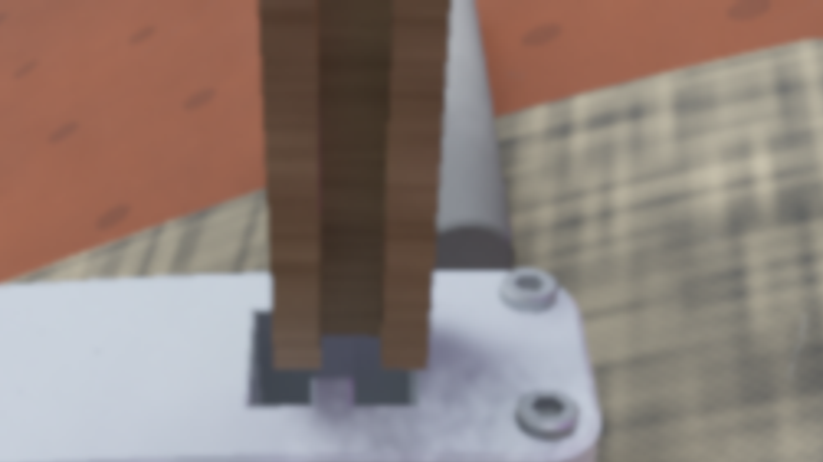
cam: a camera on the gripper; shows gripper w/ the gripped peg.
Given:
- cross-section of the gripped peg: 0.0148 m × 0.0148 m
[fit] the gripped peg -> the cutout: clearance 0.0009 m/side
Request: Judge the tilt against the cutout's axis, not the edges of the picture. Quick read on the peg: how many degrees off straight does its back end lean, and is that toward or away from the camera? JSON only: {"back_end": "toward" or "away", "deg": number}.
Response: {"back_end": "toward", "deg": 9}
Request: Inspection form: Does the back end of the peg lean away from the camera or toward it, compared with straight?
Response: The back end leans 9° toward the camera.
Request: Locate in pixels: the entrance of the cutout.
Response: [332, 353]
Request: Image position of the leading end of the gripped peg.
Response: [351, 321]
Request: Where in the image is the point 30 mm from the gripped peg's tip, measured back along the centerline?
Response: [353, 80]
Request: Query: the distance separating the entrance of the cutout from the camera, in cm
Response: 15.9 cm
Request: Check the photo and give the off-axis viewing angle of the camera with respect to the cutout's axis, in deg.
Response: 53°
